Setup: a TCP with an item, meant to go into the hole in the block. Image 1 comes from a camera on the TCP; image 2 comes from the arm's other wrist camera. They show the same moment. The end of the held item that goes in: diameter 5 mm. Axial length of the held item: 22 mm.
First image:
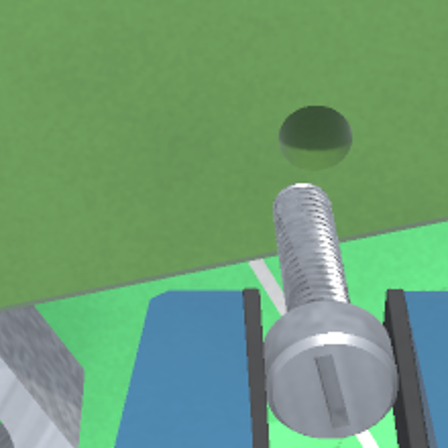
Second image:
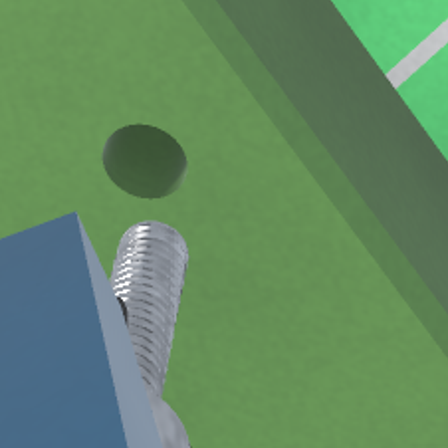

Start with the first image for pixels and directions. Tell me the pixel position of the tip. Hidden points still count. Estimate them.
[301, 206]
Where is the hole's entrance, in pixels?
[315, 138]
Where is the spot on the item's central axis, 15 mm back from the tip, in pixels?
[321, 323]
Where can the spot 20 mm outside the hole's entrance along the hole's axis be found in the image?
[337, 267]
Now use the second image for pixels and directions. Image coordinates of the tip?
[154, 249]
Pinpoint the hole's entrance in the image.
[144, 161]
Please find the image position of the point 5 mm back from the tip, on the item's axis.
[143, 296]
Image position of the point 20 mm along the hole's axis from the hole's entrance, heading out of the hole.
[82, 352]
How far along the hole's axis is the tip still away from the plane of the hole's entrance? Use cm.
0.83 cm
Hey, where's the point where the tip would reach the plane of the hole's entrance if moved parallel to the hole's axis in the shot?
[175, 177]
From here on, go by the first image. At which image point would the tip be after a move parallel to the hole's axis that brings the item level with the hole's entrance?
[294, 156]
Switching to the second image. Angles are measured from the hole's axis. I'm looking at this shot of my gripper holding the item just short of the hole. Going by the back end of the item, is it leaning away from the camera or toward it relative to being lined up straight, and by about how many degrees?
Toward the camera, 3°
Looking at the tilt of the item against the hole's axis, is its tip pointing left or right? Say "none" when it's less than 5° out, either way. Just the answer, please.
none
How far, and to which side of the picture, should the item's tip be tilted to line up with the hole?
2° to the right
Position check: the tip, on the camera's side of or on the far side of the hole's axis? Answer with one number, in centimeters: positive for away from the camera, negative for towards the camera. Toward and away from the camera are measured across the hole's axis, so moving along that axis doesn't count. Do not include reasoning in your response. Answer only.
+0.04
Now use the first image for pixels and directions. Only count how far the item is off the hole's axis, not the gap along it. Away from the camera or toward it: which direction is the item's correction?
Toward the camera.
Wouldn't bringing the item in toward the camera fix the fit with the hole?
Yes
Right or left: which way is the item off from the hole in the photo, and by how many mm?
Left, 2.1 mm
